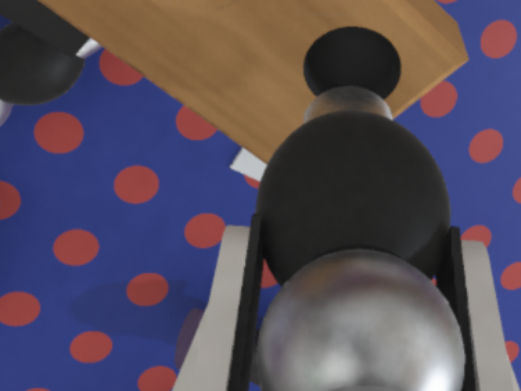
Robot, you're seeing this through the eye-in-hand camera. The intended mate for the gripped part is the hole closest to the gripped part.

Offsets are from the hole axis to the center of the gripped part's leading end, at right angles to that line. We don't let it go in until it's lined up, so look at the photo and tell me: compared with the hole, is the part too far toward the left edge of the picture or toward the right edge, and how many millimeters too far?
Toward the left edge, 0.7 mm

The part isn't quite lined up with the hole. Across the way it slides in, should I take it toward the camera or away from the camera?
toward

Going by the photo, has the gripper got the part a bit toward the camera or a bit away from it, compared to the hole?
A bit away from the camera, 5.2 mm.

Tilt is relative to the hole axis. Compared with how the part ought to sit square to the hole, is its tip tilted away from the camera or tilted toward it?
Away from the camera

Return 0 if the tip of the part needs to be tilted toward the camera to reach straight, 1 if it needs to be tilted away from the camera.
0

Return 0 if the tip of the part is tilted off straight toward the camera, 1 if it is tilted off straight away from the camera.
1

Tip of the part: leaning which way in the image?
Left
